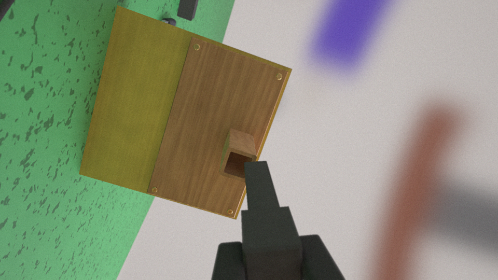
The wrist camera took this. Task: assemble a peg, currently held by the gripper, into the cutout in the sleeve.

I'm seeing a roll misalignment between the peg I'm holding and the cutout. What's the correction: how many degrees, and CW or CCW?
23° CW

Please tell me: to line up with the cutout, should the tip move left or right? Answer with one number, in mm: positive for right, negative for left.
-11

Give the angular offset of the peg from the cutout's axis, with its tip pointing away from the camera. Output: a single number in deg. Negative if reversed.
0

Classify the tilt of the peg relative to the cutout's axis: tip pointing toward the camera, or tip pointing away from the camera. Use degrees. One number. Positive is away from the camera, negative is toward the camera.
0

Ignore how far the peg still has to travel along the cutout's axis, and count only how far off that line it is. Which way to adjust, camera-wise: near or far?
Near.

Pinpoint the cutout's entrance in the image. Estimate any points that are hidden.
(237, 165)

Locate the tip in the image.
(256, 172)

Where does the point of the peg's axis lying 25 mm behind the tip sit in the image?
(259, 189)

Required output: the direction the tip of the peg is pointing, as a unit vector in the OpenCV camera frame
[-0.06, -0.27, 0.96]

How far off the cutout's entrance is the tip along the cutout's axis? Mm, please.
6 mm

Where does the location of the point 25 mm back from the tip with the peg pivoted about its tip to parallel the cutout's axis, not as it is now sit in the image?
(258, 189)

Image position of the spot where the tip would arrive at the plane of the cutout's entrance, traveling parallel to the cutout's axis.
(255, 168)

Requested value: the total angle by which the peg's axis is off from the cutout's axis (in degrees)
0
